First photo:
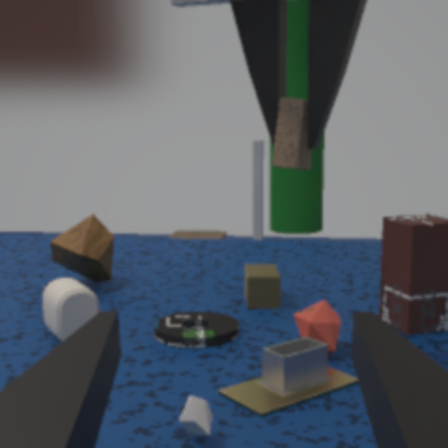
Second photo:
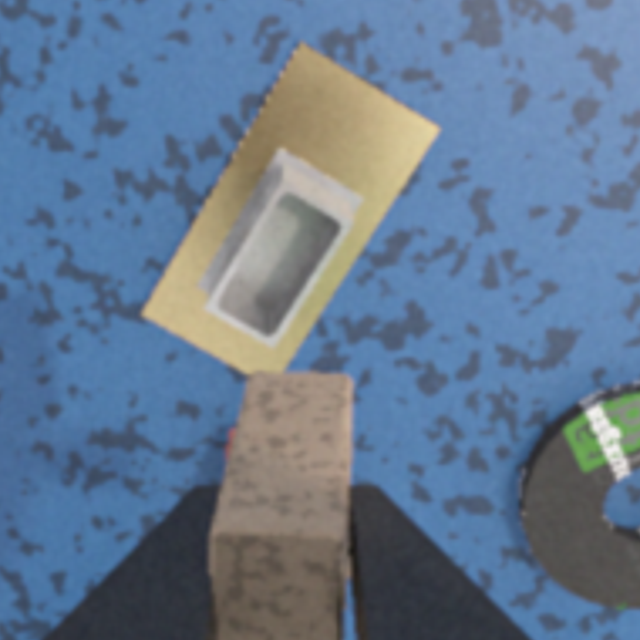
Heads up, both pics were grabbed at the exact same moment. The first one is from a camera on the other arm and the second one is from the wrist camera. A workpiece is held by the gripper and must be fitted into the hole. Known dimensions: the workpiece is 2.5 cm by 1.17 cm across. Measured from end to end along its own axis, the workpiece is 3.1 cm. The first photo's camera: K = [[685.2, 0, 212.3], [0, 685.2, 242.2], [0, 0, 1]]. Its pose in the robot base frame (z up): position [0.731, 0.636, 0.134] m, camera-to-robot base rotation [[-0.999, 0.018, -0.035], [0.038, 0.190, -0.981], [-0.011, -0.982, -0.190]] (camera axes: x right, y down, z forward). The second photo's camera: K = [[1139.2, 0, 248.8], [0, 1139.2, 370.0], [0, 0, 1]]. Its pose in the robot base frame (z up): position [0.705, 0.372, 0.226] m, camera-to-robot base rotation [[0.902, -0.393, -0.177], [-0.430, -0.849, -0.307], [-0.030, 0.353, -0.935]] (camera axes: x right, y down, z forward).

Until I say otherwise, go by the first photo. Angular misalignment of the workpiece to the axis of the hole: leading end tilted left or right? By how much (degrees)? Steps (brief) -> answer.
Leading end at [291, 168]
30 mm back along its center line: [299, 103]
If it were straight, that would be at [292, 102]
The difference has a component of 7.2 px right
At about 2.2 px/mm, that's 7.2 / 2.2 = 3.3 mm
Its back end leans asin(3.3 / 30) = 6° that way, so its leading end points left
So: left, 6°
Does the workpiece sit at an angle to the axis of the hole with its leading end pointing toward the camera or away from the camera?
toward
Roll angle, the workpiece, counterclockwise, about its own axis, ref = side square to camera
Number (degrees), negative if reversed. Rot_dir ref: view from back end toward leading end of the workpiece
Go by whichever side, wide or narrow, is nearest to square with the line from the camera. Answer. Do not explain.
-16
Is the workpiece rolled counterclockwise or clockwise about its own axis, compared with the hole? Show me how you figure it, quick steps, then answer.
Across its leading end, its midline runs from [279, 167] to [303, 169]
Matched to the hole, that would run from [283, 167] to [300, 169]
So it's rolled about 31° counterclockwise
So: counterclockwise
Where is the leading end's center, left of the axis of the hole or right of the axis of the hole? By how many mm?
left, 2.9 mm
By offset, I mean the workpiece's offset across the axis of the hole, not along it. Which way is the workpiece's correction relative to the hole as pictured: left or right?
Right
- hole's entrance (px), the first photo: [295, 346]
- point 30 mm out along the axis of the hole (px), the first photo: [296, 286]
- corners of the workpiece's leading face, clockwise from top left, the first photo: [271, 166], [286, 167], [310, 170], [296, 168]
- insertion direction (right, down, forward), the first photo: [0.01, 0.98, 0.19]
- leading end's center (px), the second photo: [300, 467]
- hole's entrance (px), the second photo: [278, 266]
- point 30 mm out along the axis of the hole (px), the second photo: [277, 315]
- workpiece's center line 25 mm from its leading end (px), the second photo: [282, 605]
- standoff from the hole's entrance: 86.4 mm
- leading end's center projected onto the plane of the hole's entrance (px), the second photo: [294, 267]
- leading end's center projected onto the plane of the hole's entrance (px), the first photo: [289, 345]
